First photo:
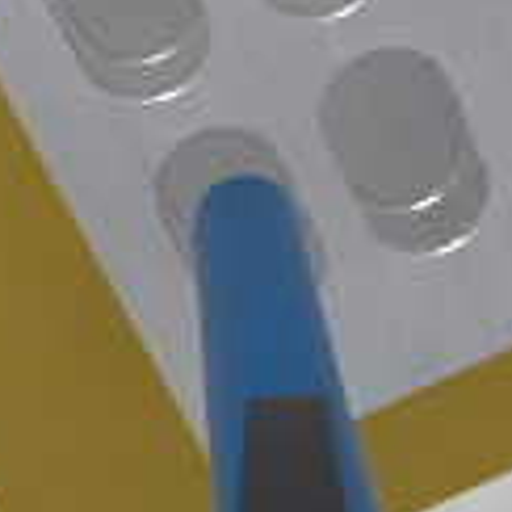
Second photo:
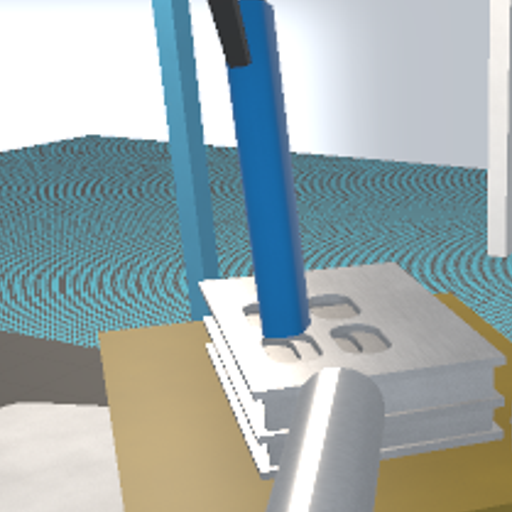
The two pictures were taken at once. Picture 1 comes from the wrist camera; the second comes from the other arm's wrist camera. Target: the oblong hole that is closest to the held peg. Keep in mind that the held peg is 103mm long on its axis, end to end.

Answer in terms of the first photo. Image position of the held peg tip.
(248, 274)
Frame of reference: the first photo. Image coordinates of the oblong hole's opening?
(243, 232)
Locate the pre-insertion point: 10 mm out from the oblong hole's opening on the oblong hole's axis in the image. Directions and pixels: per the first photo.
(252, 263)
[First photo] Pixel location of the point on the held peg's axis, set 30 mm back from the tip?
(262, 357)
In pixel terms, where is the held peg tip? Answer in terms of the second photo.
(287, 329)
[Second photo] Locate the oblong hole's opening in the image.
(291, 347)
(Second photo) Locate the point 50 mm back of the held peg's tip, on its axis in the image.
(268, 180)
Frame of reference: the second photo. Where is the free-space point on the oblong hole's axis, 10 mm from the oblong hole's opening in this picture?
(289, 320)
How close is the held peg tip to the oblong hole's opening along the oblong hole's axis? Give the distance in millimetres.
7.6 mm
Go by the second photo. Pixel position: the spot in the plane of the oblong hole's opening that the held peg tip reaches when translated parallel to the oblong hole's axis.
(289, 349)
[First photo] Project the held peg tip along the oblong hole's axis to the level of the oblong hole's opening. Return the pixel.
(241, 250)
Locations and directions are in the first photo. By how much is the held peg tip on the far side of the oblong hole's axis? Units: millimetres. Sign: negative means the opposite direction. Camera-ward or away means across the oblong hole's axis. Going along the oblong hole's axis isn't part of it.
2.7
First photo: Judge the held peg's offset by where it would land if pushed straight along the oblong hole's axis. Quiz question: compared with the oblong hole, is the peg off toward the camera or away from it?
Away from it
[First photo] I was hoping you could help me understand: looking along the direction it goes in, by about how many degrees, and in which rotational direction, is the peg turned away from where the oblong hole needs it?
21.5° clockwise
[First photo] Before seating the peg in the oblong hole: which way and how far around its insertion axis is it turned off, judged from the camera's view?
clockwise 21.5°
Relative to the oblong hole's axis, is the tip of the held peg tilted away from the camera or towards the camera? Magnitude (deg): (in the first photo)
away, 8.2 degrees
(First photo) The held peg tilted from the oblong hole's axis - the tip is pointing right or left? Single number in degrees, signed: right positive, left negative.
2.3
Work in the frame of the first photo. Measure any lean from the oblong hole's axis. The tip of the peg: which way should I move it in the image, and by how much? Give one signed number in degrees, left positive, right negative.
2.3°
